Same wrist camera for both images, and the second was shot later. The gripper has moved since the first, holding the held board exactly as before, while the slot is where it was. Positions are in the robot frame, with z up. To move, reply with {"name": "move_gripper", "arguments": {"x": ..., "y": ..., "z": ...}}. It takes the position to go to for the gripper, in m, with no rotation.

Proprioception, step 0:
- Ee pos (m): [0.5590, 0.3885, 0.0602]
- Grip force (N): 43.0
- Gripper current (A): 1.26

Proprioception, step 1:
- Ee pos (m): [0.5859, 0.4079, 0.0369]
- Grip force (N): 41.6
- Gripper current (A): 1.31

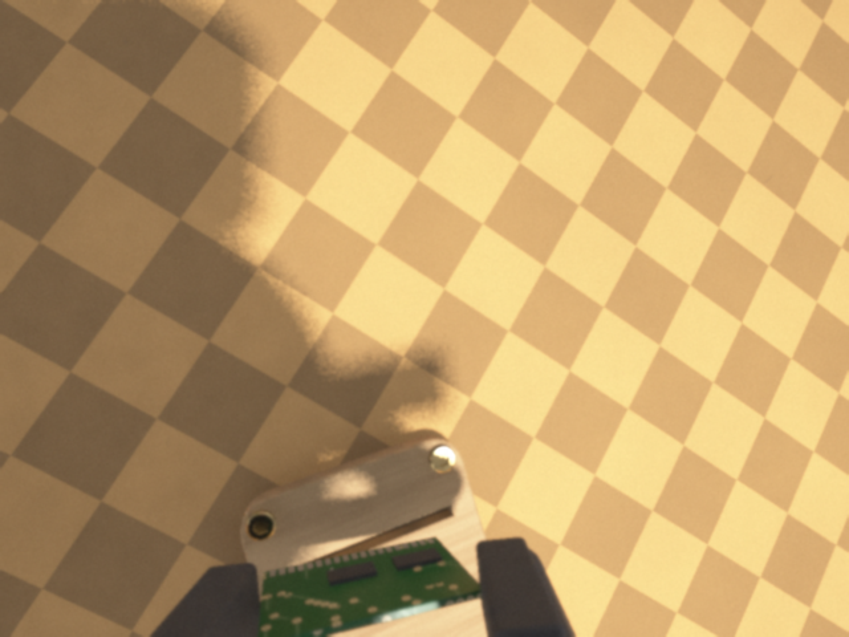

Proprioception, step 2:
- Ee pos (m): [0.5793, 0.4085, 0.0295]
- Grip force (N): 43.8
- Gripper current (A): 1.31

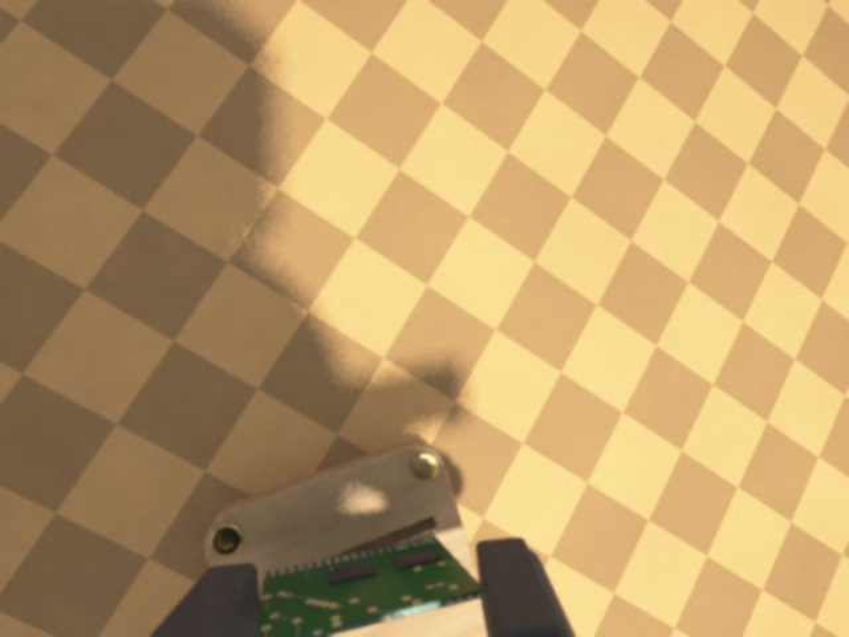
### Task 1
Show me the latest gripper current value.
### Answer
1.31 A
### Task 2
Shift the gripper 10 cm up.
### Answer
{"name": "move_gripper", "arguments": {"x": 0.5793, "y": 0.4085, "z": 0.1295}}
